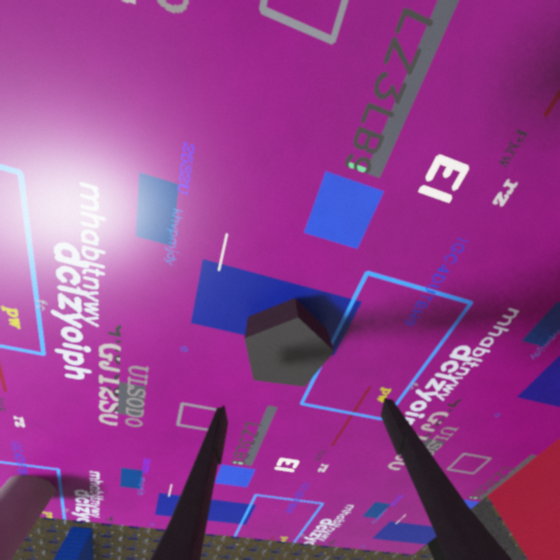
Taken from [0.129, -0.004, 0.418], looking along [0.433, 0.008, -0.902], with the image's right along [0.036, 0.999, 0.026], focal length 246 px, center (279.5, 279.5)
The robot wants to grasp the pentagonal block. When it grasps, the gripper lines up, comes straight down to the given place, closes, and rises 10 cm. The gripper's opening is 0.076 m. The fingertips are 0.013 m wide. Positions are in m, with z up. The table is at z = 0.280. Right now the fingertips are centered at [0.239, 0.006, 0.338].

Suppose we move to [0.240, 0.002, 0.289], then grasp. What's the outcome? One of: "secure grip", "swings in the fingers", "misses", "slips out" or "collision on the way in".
secure grip

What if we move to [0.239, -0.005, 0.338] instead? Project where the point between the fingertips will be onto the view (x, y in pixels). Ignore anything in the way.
[282, 411]

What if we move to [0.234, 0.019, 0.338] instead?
[332, 402]

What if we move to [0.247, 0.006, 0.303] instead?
[298, 368]

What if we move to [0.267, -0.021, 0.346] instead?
[253, 464]

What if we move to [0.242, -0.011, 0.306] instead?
[271, 368]

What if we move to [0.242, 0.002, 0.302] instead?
[292, 361]

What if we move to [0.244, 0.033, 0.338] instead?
[358, 415]
